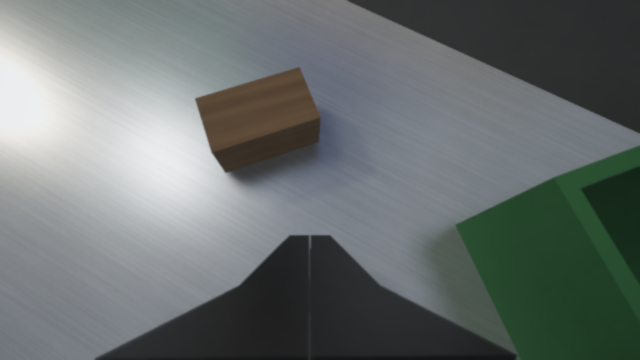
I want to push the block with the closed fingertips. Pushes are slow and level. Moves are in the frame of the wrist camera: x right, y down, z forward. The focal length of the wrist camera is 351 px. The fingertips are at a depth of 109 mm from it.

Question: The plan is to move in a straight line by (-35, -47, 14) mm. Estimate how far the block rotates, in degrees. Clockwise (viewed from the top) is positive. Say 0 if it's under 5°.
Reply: 55

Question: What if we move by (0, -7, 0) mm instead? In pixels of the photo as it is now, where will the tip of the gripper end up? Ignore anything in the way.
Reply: (309, 230)
